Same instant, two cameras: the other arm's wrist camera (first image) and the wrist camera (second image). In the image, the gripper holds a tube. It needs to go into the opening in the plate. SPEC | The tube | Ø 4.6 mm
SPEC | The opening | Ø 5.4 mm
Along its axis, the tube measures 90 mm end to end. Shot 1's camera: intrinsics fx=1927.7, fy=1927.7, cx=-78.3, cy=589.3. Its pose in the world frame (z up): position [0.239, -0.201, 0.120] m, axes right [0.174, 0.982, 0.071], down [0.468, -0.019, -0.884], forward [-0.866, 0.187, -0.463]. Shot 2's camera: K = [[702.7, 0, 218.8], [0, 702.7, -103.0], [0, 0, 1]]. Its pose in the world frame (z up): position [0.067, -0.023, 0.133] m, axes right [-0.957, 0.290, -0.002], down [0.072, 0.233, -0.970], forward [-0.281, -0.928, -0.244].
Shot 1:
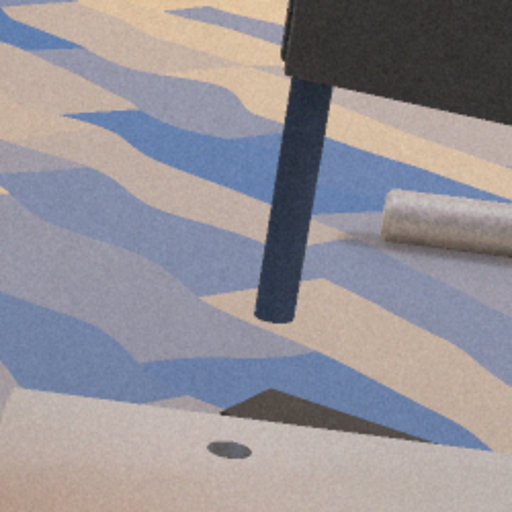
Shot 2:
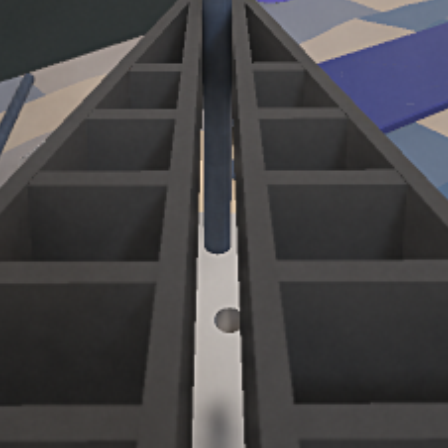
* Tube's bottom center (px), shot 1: (273, 316)
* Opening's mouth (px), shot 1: (229, 449)
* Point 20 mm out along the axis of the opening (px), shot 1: (254, 291)
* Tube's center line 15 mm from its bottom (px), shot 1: (294, 189)
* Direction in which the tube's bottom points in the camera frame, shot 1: [-0.07, 0.88, 0.46]
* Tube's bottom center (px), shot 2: (217, 244)
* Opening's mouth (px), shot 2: (229, 320)
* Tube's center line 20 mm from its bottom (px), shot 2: (217, 137)
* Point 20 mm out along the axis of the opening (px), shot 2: (229, 223)
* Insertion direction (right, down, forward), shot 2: [0.00, 0.97, 0.24]
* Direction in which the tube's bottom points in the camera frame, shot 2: [0.00, 0.97, 0.24]
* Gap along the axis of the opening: 18 mm
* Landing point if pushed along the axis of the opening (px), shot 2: (217, 331)
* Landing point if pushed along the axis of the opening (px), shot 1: (250, 458)

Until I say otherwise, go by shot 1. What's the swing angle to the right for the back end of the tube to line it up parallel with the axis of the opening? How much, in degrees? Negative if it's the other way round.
0

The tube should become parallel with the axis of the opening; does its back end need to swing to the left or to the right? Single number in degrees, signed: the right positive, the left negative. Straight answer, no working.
0

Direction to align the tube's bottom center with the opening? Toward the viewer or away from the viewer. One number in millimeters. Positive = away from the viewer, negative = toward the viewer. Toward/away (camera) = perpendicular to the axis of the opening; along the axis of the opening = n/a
2

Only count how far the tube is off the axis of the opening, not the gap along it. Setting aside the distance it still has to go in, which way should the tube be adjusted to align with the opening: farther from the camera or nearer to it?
Farther
